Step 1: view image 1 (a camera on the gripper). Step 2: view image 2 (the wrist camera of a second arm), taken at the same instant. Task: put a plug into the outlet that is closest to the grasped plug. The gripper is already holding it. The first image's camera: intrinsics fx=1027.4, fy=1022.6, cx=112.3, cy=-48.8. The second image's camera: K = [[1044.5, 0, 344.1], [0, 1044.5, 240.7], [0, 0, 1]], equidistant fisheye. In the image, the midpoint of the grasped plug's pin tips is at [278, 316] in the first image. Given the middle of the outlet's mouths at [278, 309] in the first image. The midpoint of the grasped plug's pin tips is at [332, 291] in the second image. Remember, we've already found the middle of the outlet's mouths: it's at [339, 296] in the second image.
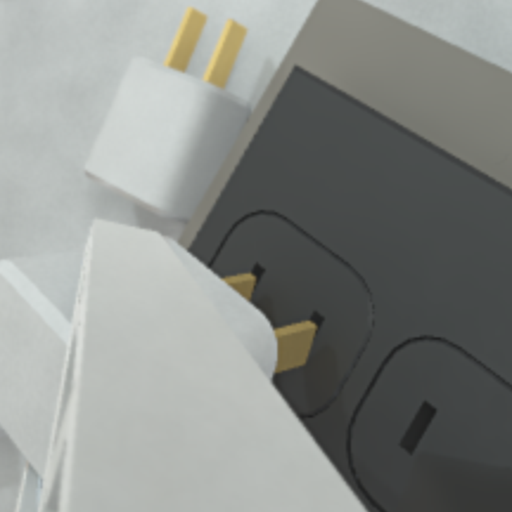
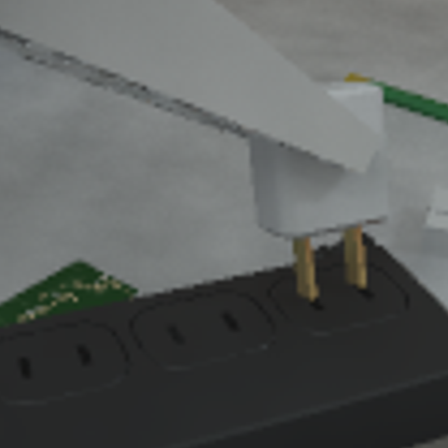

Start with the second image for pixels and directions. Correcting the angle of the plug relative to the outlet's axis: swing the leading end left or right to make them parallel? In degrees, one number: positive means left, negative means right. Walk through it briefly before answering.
Leading end at [332, 291]
20 mm back along its center line: [323, 204]
If it were straight, that would be at [338, 214]
The difference has a component of 15.1 px left
At about 4.57 px/mm, that's 15.1 / 4.57 = 3.3 mm
Its tail end leans asin(3.3 / 20) = 9° that way, so its leading end points right
Answer: 9

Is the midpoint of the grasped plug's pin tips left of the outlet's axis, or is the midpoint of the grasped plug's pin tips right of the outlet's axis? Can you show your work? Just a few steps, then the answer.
Leading end at [332, 291], outlet at [339, 296]
Gap along the axis ≈ 1.4 mm
Pushed straight in, it lands at [332, 296]
Its miss has a component of 7.0 px left
Scale that way ≈ 4.41 px/mm
Offset = 7.0 / 4.41 = 1.6 mm
Answer: left

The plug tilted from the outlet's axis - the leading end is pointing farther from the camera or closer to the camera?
closer

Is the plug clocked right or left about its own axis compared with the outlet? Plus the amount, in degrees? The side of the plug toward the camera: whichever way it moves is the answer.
1 degree right

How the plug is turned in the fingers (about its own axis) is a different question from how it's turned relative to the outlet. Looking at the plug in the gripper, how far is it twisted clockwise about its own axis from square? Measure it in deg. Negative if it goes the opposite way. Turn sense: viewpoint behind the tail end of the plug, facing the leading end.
-2

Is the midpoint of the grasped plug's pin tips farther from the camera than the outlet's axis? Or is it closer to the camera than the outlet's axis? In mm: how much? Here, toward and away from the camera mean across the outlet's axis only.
0.2 mm closer

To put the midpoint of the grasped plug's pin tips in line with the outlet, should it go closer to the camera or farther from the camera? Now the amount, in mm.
0.2 mm farther
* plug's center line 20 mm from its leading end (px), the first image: [180, 340]
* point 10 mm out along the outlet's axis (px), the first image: [241, 299]
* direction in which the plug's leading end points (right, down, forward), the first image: [0.78, 0.06, 0.63]
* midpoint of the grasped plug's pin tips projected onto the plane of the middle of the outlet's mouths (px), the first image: [283, 318]

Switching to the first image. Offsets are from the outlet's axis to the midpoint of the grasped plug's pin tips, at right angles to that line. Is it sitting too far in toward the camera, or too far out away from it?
Too far in toward the camera

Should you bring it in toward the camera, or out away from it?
Out away from it
